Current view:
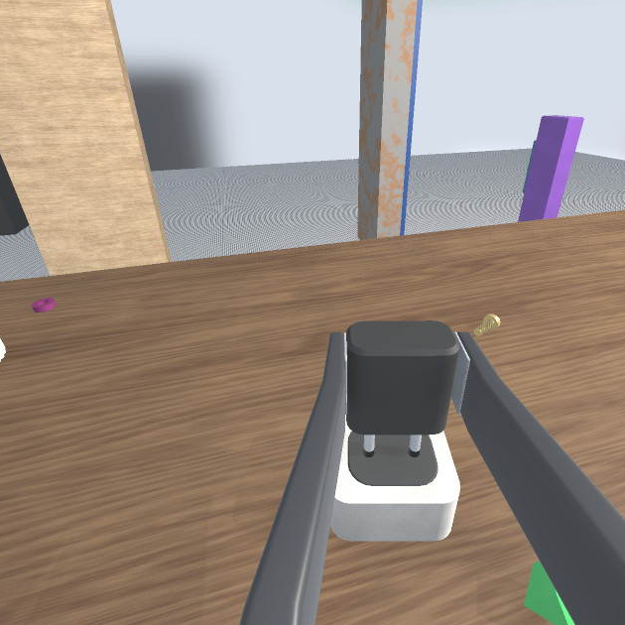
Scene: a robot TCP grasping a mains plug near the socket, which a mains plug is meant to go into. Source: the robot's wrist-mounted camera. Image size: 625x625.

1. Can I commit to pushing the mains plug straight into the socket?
Yes. It's lined up and straight, so slide it straight in.

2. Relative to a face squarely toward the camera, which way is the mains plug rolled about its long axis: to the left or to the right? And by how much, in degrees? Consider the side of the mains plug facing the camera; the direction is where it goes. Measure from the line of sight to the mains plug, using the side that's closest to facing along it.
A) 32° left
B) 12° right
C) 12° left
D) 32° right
B
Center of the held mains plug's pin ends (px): (391, 447)
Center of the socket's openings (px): (390, 452)
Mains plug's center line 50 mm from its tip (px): (400, 352)
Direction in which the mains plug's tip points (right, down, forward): [0.01, 0.89, 0.45]
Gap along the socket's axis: 2.9 mm
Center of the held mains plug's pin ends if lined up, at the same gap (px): (391, 447)
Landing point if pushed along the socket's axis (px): (391, 452)
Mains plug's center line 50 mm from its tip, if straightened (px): (400, 353)
